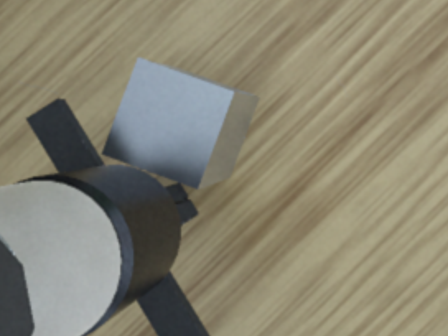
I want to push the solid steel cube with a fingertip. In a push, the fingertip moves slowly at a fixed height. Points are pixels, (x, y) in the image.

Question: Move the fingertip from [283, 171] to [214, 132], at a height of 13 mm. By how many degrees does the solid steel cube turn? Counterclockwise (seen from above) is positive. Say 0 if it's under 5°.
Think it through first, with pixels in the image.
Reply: In the image, it goes mostly left.
The center of mass is at [188, 122]. Projected to the push's height, it's at [197, 122].
The push's line passes through the center of mass.
Pushing left, through the center of mass, slides it with almost no turn.
Answer: 0
